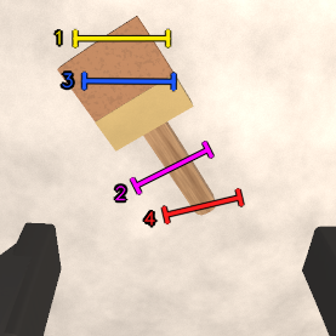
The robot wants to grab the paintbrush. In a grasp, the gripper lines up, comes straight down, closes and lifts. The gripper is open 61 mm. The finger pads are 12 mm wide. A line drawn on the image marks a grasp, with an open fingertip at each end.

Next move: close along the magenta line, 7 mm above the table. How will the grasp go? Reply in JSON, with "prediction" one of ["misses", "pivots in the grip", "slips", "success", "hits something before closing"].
{"prediction": "success"}
